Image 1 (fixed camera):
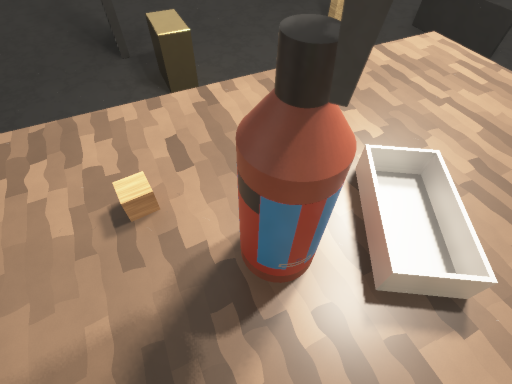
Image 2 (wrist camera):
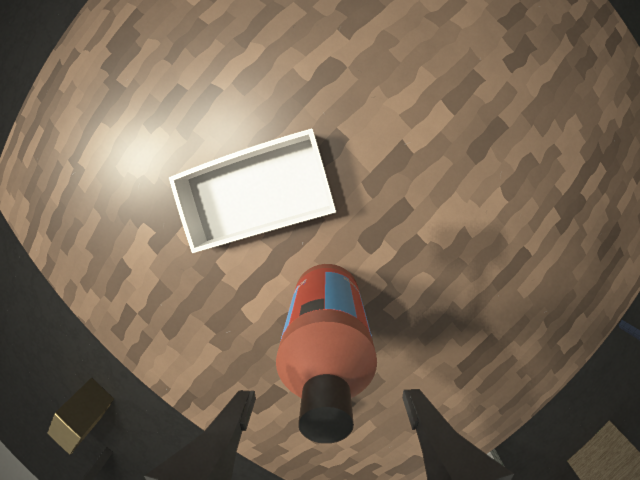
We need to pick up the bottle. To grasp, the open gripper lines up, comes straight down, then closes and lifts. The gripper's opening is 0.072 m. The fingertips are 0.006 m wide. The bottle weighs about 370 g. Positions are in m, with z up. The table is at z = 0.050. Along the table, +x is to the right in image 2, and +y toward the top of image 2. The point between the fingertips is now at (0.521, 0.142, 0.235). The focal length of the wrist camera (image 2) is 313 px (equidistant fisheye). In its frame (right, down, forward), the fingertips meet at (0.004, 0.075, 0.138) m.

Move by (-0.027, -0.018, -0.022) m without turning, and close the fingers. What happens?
A finger hits the bottle on the way in.

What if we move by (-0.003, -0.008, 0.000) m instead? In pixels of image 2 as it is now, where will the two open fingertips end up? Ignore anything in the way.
(252, 406) and (395, 406)

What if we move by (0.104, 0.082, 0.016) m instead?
(510, 237) and (618, 236)

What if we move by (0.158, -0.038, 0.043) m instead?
(555, 469) and (631, 431)

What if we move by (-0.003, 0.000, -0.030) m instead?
(260, 361) and (386, 361)

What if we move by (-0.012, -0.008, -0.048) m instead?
(254, 356) and (367, 357)

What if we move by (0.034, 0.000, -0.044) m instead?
(326, 351) and (440, 345)

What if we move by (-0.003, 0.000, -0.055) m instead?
(268, 341) and (380, 340)

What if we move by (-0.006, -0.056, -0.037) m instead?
(266, 422) and (372, 422)
